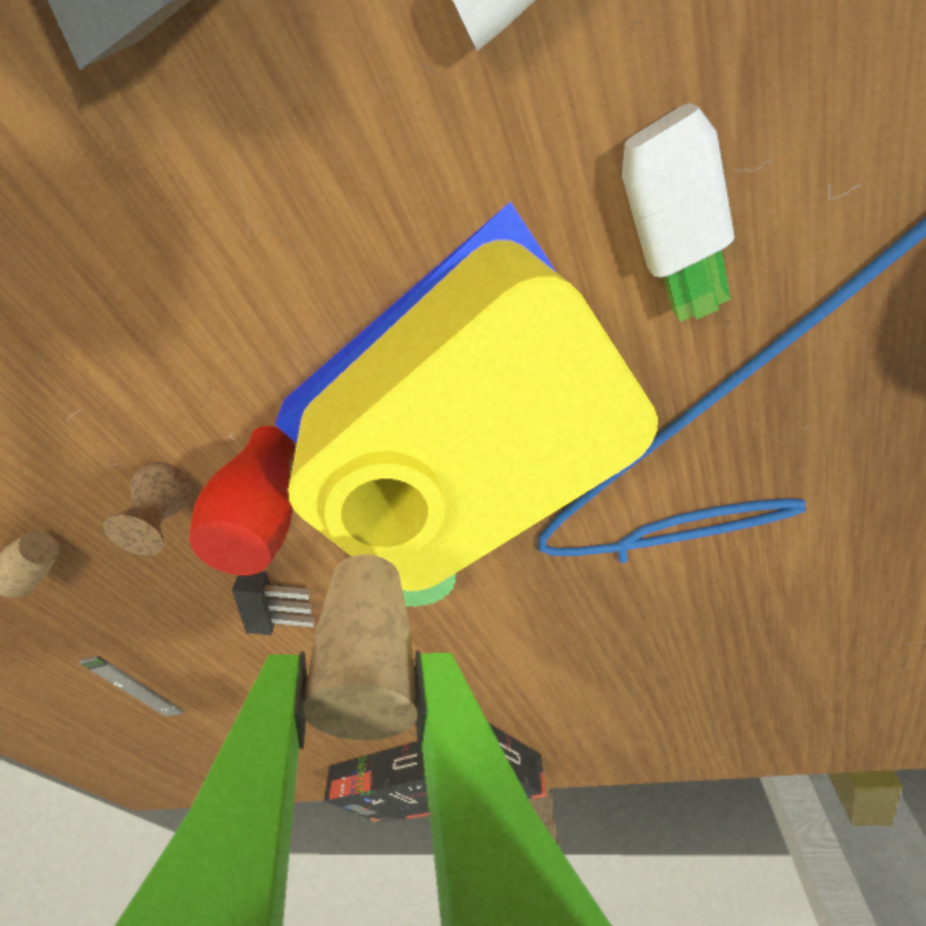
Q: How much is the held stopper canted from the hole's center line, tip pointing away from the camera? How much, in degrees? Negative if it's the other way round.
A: -4
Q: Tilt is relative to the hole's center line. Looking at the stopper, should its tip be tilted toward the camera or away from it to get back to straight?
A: away
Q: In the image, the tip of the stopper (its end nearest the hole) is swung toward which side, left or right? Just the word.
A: right
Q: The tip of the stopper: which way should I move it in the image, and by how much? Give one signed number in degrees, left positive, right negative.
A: 3°
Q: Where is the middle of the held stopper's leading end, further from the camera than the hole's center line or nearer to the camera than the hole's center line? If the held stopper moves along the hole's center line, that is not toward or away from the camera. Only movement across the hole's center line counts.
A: further
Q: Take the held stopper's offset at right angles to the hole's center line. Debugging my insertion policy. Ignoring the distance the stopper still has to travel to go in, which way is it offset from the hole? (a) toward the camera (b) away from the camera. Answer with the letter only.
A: b
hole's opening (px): (384, 514)
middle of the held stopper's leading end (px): (366, 577)
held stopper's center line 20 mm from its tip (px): (363, 645)
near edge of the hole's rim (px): (383, 478)
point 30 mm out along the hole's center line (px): (390, 601)
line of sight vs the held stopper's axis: 49°
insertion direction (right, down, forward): [-0.01, -0.62, 0.78]
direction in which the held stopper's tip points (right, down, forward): [0.04, -0.67, 0.74]
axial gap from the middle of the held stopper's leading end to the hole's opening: 11.7 mm
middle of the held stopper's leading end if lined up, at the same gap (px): (386, 544)
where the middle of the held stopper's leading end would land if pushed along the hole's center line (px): (365, 547)
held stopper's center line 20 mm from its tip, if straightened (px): (367, 641)
